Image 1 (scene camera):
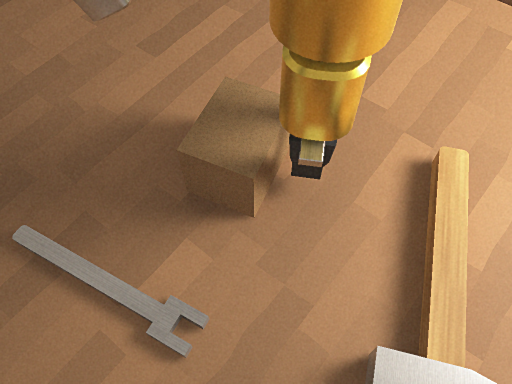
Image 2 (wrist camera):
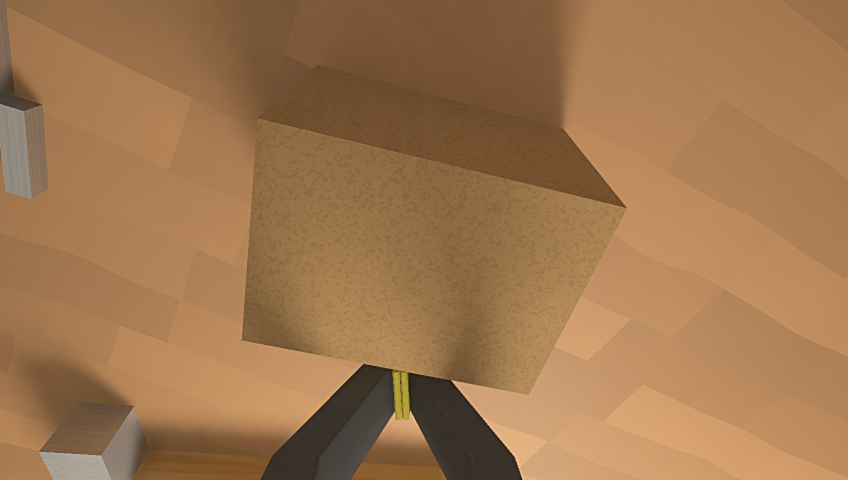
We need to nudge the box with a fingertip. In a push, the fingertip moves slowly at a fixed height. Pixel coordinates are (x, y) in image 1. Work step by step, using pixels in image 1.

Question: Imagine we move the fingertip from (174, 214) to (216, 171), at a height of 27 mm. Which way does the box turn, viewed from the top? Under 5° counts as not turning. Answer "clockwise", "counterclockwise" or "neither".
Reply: Center of mass: (239, 146)
The line of the push goes through the center of mass.
That leaves almost no lever to turn it.
Answer: neither
